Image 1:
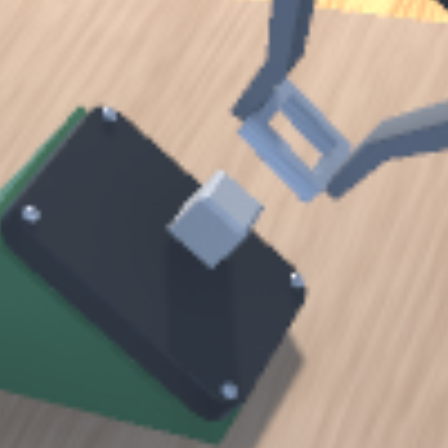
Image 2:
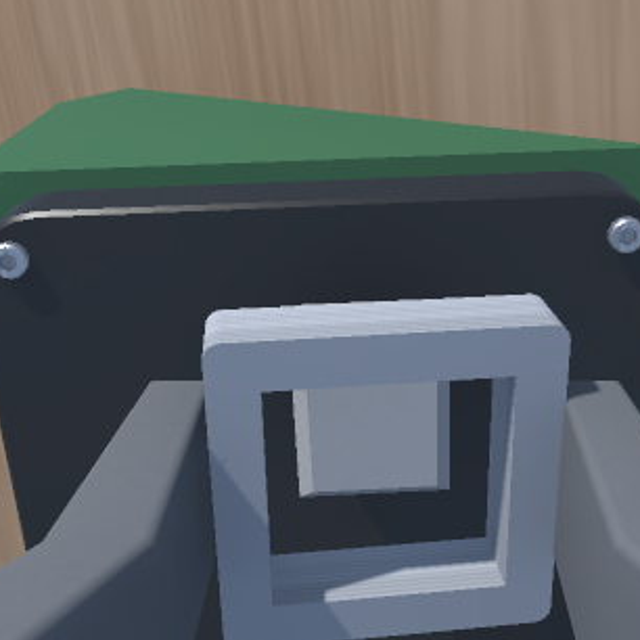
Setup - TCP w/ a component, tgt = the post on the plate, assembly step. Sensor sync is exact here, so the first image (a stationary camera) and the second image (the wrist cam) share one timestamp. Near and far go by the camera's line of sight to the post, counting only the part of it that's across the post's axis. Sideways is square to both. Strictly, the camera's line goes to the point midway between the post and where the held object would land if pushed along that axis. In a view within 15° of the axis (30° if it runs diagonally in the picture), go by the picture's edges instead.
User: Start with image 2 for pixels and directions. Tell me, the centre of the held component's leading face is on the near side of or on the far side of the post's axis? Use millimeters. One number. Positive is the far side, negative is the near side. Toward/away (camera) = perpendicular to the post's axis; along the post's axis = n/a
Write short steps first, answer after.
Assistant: Image 2: leading end at x=379, y=451, post at x=373, y=434
Image 1: leading end at x=287, y=146, post at x=235, y=200
Let g be the gap along the axis, d the offset away from image 2's camera, and s the offset to the right in image 2
s ≈ 0.4 mm
In image 2 it looks 1.4 mm out along the axis: 0.51 g + 0.86 d = 1.4
In image 1 it looks 20.7 mm out along the axis: 0.81 g - 0.58 d + 0.11 s = 20.7
Solving: g = 18.7 mm, d = -9.5 mm
So: -9.5
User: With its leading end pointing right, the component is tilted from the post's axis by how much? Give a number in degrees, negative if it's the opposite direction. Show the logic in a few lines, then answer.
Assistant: Leading end at x=379, y=451
10 mm back along its center line: x=396, y=517
If it were straight, that would be at x=385, y=520
The difference has a component of 11.2 px right
At about 13.18 px/mm, that's 11.2 / 13.18 = 0.8 mm
Its rear end leans asin(0.8 / 10) = 5° that way, so its leading end points left
So: -5
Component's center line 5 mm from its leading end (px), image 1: x=299, y=137
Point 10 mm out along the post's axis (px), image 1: x=256, y=180
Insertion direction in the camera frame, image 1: [-0.48, 0.53, 0.70]
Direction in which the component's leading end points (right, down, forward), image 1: [-0.55, 0.49, 0.68]
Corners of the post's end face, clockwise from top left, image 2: x=305, y=381, x=436, y=374, x=437, y=485, x=313, y=492
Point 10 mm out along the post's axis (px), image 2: x=377, y=486
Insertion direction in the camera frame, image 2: [-0.05, -0.38, 0.92]
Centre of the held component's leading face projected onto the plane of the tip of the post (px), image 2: x=370, y=355
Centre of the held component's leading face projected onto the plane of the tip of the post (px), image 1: x=246, y=184
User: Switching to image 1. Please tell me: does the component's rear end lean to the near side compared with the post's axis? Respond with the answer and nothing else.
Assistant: No
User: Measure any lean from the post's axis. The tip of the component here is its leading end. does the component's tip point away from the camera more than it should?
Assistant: no
